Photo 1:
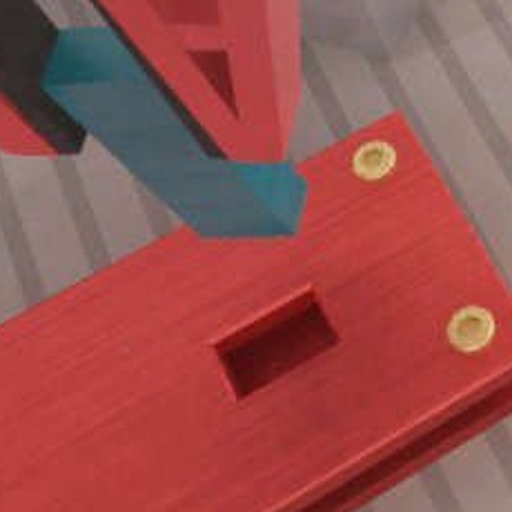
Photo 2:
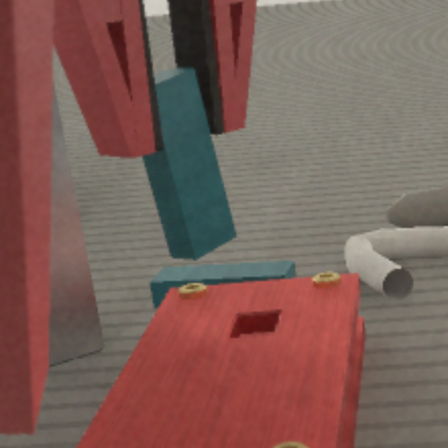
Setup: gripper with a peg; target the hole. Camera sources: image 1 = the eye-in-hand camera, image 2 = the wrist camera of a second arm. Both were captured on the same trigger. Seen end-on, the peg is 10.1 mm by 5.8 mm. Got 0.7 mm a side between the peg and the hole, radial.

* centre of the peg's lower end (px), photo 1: (256, 212)
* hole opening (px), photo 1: (273, 341)
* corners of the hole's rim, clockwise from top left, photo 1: (210, 343), (309, 287), (337, 340), (236, 399)
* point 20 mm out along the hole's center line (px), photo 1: (202, 265)
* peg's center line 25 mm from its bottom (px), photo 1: (126, 76)
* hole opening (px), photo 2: (254, 323)
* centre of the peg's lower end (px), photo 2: (204, 247)
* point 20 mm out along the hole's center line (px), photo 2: (237, 205)
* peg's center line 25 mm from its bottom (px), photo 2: (164, 99)
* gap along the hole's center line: 12.2 mm
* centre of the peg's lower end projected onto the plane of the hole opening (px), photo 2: (215, 316)
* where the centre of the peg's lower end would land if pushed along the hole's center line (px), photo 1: (294, 261)

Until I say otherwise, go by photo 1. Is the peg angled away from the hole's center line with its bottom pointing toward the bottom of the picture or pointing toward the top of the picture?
down

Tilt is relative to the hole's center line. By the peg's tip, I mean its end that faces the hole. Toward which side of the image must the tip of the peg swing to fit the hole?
Left

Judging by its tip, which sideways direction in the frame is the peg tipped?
Right

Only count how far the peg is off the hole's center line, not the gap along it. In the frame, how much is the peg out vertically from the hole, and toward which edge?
9.2 mm, toward the top edge

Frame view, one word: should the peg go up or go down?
down

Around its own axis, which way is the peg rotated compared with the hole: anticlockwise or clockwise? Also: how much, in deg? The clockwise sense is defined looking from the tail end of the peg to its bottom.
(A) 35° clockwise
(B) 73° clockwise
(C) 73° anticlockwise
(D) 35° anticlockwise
A

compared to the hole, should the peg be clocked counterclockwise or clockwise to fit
counterclockwise
